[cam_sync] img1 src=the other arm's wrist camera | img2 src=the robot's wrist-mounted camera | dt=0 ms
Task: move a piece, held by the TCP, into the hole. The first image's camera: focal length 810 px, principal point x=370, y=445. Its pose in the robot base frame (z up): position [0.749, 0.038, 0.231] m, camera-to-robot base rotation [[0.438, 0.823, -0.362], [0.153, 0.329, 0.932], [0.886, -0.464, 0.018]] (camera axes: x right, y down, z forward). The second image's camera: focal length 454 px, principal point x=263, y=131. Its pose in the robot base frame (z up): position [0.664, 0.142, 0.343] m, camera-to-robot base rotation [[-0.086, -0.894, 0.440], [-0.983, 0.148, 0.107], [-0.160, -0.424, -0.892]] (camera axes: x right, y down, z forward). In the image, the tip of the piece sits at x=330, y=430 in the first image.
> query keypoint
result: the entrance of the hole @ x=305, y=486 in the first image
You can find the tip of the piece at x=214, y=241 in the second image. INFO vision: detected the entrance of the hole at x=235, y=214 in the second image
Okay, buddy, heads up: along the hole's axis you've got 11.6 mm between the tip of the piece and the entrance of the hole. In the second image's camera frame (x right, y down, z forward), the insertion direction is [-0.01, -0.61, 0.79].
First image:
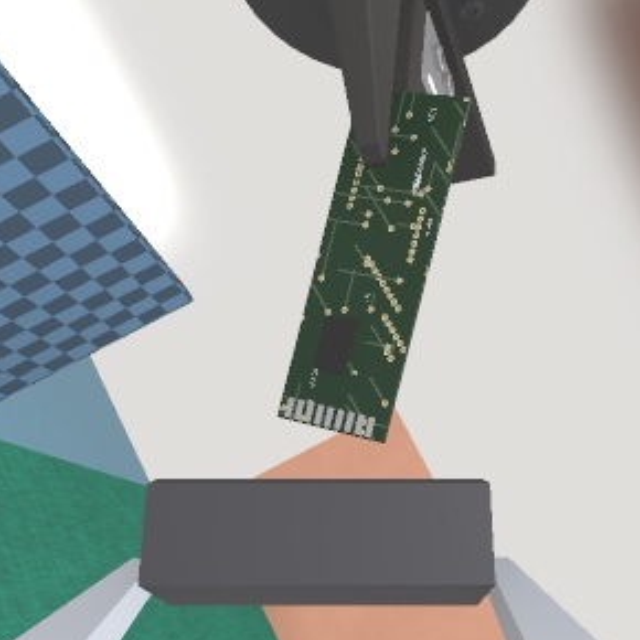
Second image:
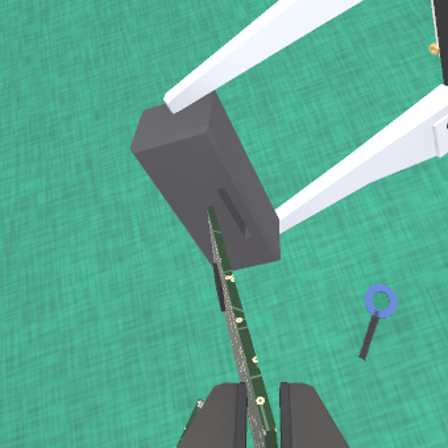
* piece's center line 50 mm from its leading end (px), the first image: x=398, y=159
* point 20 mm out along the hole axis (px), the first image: x=308, y=378
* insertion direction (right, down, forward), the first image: [0.00, 0.94, -0.33]
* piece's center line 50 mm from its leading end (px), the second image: x=256, y=407
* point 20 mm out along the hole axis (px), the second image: x=231, y=275
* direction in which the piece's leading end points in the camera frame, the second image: [-0.23, -0.29, 0.93]
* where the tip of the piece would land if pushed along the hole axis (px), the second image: x=218, y=208
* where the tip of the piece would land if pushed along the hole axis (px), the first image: x=329, y=492
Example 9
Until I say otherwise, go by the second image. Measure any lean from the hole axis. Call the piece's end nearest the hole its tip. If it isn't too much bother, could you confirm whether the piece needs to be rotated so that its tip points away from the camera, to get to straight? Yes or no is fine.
No
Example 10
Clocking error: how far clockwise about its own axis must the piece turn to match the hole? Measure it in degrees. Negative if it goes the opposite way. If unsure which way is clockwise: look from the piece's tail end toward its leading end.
-17
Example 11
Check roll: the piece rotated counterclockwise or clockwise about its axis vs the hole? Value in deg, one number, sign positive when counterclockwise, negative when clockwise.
-17
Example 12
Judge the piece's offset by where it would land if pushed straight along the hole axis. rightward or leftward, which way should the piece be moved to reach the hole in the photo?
rightward
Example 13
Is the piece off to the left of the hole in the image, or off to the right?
It's off to the left.
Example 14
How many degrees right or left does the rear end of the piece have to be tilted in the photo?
11° left.
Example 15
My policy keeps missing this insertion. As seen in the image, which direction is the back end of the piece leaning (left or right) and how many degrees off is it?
Right, 11 degrees
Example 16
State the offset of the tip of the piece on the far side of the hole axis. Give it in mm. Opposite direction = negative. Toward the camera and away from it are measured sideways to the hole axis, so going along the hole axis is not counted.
-2
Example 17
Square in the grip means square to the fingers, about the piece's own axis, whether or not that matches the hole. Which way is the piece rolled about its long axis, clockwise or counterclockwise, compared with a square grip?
counterclockwise
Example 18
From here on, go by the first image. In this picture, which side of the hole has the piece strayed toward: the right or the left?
It has strayed toward the right.
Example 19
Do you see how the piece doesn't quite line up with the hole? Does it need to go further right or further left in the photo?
It needs to go further left.
